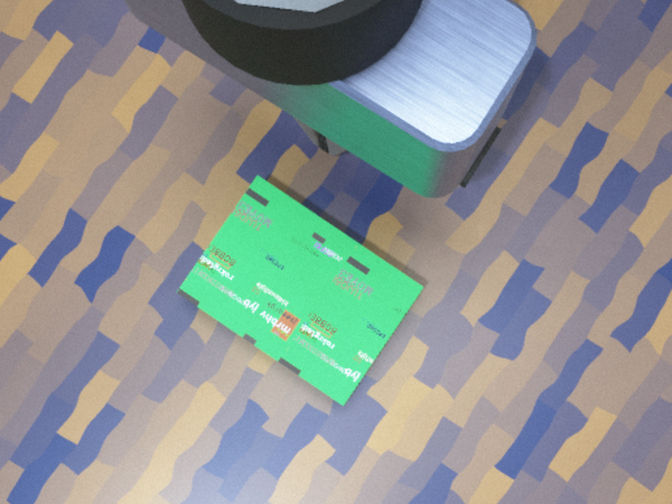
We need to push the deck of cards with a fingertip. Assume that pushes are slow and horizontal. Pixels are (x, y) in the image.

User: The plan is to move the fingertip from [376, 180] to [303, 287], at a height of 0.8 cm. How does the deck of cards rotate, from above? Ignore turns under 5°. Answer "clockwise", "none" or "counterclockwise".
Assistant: none
